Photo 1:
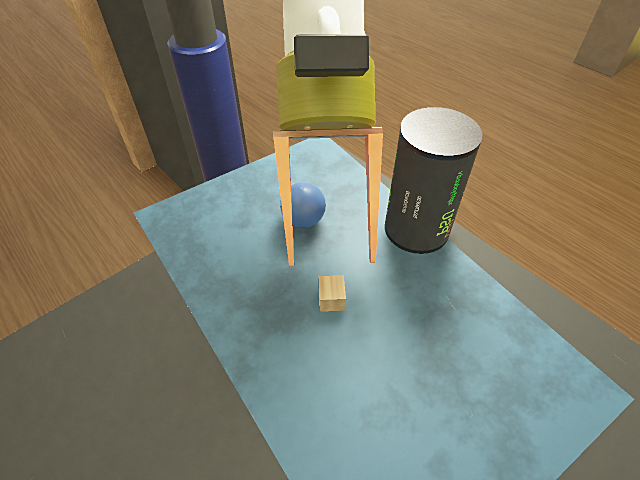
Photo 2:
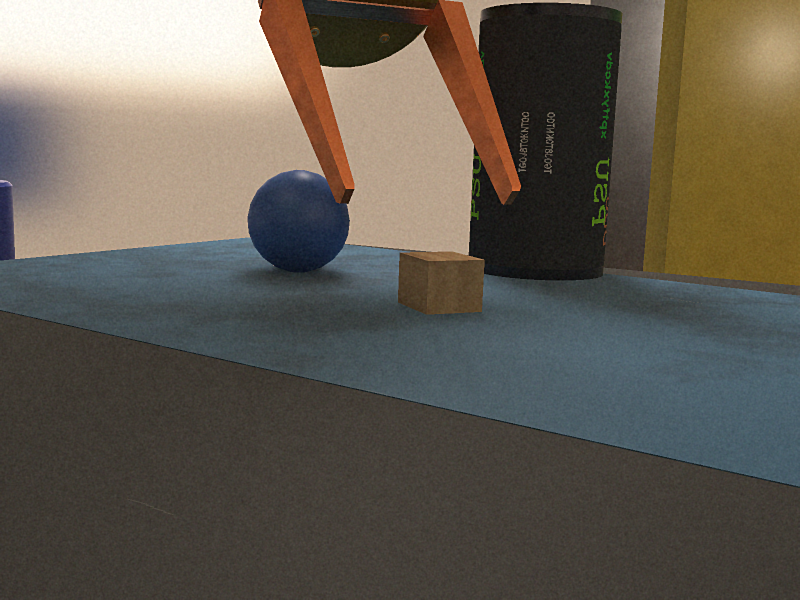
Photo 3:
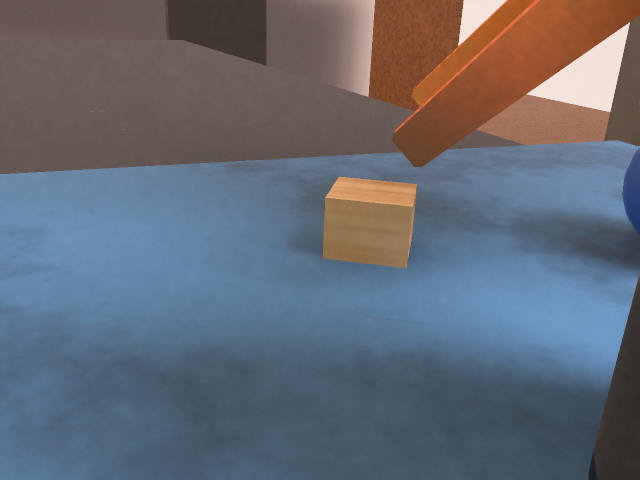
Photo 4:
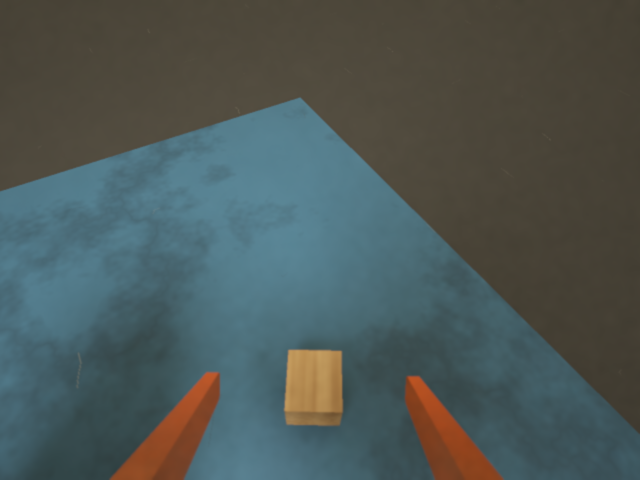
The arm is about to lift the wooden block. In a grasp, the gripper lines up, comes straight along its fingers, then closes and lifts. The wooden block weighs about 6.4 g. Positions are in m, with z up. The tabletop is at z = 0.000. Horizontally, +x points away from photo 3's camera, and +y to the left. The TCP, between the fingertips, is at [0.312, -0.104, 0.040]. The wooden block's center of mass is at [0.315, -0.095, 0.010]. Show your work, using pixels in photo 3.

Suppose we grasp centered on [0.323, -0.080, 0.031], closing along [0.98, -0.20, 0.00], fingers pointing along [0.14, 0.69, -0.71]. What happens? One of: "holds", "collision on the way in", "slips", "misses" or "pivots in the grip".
Open fingertips: [300, 172] and [343, 123]
Their height above the table: 0.031 m
Way in: clear.
Between the pads: nothing. They close 0.011 m to the side of it.
Answer: misses
